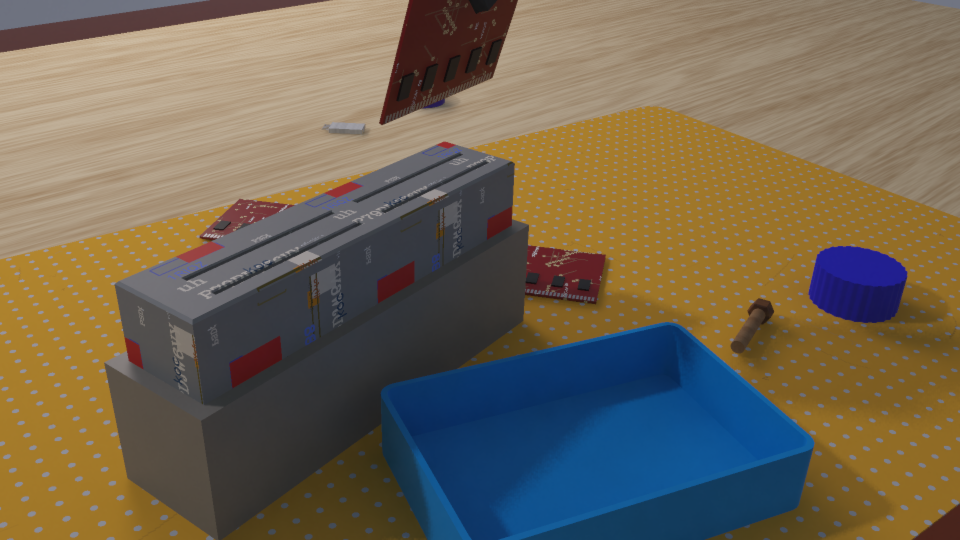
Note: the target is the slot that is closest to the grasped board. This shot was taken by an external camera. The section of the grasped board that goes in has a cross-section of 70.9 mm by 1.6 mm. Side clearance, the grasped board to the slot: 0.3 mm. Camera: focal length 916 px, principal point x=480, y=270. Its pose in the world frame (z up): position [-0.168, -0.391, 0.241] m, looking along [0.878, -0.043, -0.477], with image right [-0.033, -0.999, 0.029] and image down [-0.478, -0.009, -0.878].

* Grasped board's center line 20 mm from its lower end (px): x=451, y=57
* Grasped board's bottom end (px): x=439, y=99
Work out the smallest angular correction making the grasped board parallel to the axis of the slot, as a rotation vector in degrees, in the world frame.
[-14, 14, 0]
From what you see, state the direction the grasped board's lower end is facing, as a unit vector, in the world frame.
[0.24, 0.24, -0.94]
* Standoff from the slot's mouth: 37 mm
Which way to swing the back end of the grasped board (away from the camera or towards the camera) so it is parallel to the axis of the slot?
Away
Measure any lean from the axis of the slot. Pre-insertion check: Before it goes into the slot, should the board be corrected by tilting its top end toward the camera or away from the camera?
Its top end should be tilted 14° away from the camera.
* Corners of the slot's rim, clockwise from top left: x=382, y=210, x=485, y=160, x=489, y=161, x=386, y=211
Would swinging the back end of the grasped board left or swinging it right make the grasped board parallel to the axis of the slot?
Left
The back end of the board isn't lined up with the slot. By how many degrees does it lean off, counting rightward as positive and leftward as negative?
+14°
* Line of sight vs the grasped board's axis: 59°
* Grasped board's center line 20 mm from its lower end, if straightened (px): x=439, y=50
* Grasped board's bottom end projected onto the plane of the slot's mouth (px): x=438, y=184
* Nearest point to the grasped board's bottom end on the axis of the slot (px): x=439, y=99
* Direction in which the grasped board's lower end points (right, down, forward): [-0.27, 0.71, 0.65]
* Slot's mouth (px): x=439, y=184
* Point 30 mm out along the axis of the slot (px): x=439, y=117
